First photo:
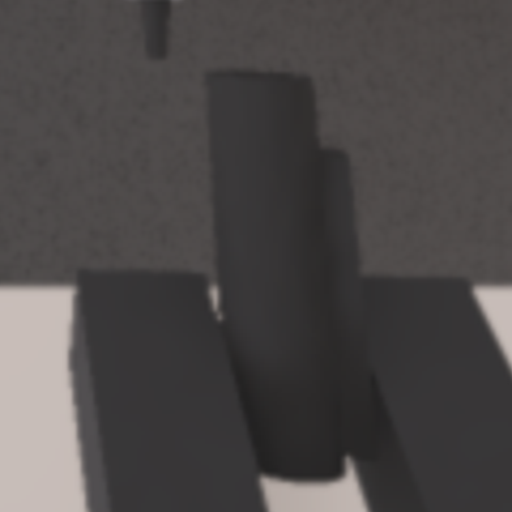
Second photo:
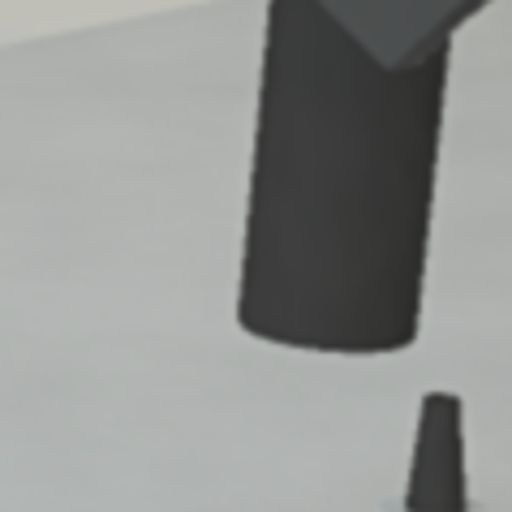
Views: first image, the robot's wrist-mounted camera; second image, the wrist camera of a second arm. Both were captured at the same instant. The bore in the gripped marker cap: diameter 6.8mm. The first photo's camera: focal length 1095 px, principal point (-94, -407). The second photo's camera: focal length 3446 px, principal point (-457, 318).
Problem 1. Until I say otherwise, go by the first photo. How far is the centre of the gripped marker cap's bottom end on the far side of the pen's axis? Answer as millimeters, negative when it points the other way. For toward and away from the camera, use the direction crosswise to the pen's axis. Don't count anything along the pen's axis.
-4.9

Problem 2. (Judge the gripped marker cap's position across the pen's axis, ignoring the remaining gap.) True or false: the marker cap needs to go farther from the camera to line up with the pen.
True

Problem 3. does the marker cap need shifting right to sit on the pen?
no

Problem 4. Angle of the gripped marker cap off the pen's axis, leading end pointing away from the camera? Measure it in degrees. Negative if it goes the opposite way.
-3

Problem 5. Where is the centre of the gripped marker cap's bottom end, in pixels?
(258, 73)

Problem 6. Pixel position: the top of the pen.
(157, 59)

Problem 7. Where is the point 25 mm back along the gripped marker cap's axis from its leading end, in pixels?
(283, 414)

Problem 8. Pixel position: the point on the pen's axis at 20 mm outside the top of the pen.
(167, 309)

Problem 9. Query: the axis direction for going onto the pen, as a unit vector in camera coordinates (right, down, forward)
[0.05, -0.91, 0.41]

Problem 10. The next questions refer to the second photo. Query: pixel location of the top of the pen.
(441, 396)

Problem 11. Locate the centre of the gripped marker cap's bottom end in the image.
(325, 333)

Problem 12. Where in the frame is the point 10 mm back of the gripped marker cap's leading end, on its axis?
(346, 140)

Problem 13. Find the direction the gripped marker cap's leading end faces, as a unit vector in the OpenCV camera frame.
[-0.05, 0.97, 0.24]

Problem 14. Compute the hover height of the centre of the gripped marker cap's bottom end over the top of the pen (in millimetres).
0.9 mm

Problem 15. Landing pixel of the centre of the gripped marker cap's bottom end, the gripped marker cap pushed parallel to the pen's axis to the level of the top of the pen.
(325, 350)

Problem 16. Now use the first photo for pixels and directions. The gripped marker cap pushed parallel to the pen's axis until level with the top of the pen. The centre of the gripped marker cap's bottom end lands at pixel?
(257, 61)

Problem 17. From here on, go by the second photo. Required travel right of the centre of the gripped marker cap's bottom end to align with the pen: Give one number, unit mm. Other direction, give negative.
5.7
